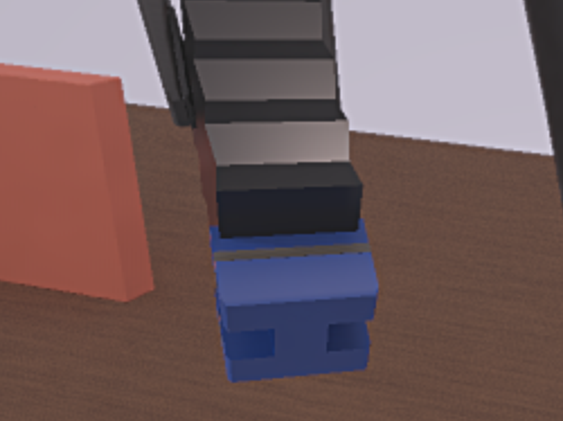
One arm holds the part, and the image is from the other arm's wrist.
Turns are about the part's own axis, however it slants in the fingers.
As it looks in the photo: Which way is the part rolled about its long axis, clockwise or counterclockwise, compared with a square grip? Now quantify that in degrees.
Clockwise, 7 deg
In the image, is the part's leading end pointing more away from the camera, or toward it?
Toward
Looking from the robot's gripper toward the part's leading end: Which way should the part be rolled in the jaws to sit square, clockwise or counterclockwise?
Clockwise
